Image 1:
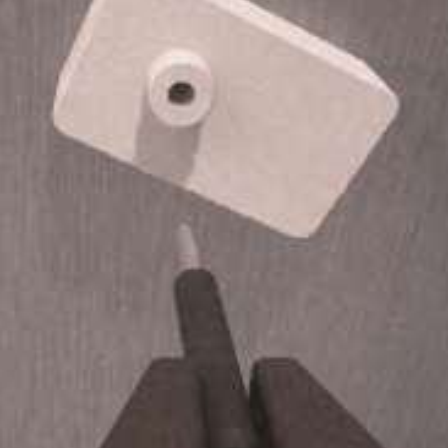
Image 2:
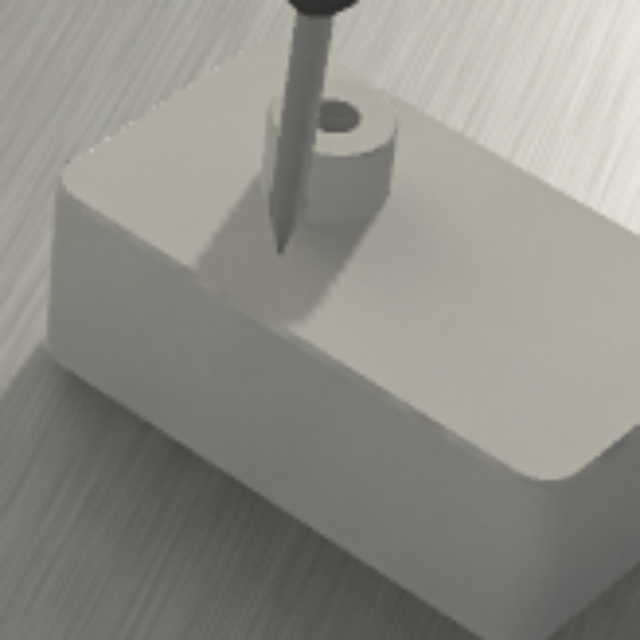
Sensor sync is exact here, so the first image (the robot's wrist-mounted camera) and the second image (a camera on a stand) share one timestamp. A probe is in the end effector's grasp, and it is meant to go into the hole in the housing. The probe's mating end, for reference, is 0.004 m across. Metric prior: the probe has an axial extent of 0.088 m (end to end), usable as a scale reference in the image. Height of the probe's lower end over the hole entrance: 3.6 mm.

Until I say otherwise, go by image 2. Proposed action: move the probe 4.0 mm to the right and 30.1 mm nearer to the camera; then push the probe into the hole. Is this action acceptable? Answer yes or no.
No. That move goes the wrong way. Tilt the probe's tail end 4 degrees nearer to the camera, pivoting on its tip. Shift the probe 4.0 mm to the right and 30.1 mm further from the camera. Then slide it straight in.
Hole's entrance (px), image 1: (181, 95)
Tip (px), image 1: (181, 223)
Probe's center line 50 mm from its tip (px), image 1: (204, 328)
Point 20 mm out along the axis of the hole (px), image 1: (188, 126)
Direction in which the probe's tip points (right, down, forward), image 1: [-0.01, -0.49, 0.87]
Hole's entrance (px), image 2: (333, 116)
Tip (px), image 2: (279, 253)
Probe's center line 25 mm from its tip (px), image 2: (308, 57)
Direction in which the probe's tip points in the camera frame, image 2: [-0.07, 0.72, 0.69]
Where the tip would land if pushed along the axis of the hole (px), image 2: (276, 278)
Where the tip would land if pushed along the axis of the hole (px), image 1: (180, 217)
